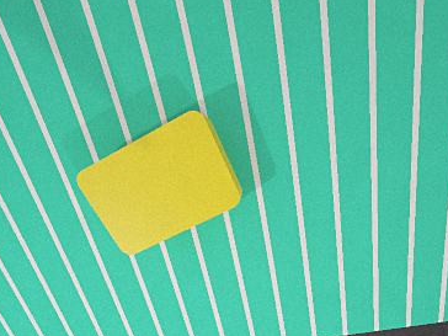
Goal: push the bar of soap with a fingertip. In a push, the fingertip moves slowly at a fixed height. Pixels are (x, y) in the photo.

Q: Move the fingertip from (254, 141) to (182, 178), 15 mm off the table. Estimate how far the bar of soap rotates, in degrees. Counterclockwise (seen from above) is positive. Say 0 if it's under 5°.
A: 0
